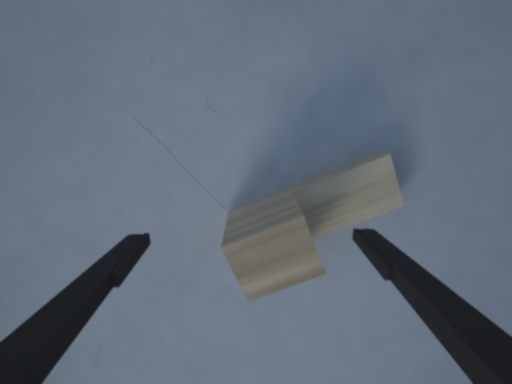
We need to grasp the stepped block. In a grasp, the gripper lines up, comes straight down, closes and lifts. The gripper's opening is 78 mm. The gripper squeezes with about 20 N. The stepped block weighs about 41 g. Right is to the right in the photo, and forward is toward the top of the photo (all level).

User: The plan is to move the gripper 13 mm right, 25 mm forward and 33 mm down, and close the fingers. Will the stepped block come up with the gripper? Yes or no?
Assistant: No

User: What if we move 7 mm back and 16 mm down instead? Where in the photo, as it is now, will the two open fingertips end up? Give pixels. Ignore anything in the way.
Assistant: (164, 235) and (338, 231)

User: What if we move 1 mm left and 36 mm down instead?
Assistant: (172, 206) and (324, 203)
